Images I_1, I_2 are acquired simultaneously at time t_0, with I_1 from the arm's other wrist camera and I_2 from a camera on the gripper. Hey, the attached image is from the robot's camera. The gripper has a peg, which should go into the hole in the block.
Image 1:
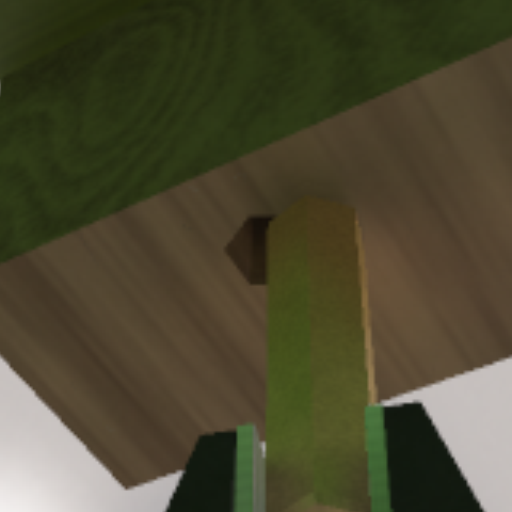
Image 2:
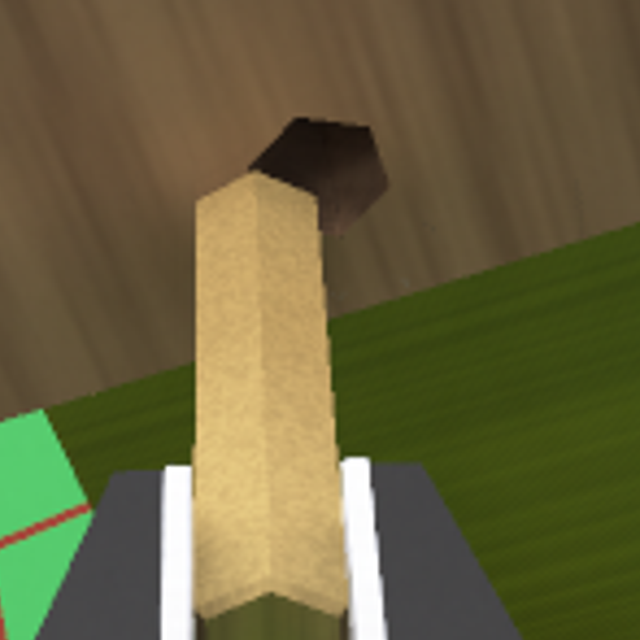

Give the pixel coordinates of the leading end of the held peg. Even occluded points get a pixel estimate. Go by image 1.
(315, 232)
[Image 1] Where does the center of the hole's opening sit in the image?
(275, 251)
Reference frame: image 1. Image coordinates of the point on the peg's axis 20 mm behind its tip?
(320, 343)
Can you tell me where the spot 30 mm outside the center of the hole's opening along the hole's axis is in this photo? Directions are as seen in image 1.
(267, 443)
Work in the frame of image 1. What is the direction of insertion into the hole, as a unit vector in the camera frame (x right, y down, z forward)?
[0.09, -0.68, 0.73]
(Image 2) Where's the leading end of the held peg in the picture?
(256, 222)
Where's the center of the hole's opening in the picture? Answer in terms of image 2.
(319, 177)
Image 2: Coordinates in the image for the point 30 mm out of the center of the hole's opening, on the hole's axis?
(357, 384)
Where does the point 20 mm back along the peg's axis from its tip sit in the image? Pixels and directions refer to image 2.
(262, 374)
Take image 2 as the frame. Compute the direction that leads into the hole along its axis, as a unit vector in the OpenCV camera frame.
[0.03, -0.54, 0.84]
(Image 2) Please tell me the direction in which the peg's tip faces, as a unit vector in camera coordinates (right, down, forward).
[0.07, -0.61, 0.79]
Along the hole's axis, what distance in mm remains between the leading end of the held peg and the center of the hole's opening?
1 mm
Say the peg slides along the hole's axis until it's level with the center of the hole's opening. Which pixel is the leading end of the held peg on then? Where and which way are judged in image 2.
(255, 214)
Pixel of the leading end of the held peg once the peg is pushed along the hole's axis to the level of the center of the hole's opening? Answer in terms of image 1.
(316, 224)
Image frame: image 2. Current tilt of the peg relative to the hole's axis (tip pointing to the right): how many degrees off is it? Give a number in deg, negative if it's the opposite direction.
3
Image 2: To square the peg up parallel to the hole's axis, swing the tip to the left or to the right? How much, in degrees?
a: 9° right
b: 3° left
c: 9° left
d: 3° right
b
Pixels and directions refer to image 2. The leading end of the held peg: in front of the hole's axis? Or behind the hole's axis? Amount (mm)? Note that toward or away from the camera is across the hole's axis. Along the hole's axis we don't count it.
Behind, 2 mm
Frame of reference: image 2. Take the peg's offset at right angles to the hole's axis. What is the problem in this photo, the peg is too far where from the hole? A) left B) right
A
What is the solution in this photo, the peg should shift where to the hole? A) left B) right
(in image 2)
B
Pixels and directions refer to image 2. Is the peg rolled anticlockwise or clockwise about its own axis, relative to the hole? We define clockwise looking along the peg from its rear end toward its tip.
Clockwise
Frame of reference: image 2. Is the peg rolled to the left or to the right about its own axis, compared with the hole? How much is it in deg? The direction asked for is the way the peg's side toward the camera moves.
Right, 17°
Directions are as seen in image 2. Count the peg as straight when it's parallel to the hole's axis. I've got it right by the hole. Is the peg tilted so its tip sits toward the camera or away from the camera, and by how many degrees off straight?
Tip toward the camera, 4°
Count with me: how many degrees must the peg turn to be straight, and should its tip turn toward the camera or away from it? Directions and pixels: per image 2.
4 degrees, away from the camera.
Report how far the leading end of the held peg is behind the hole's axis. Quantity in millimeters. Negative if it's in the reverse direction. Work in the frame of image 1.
-4
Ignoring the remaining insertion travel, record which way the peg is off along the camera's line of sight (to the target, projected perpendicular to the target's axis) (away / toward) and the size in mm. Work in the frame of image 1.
Toward, 4 mm
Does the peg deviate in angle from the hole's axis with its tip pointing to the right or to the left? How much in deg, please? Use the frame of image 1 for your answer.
Left, 1°
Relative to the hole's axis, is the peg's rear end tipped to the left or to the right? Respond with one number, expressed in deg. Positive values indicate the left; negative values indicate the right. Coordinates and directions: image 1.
-1
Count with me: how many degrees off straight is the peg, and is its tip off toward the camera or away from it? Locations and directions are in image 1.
5 degrees, away from the camera.
